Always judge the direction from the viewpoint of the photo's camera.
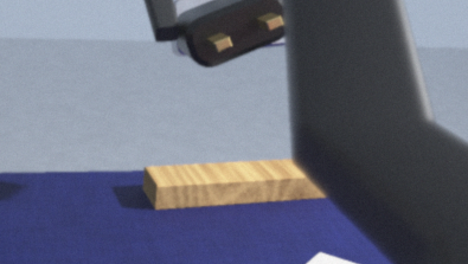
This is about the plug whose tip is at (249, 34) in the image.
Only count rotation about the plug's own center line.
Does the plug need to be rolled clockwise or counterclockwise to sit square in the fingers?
Clockwise
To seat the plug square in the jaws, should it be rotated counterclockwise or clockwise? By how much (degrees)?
17° clockwise
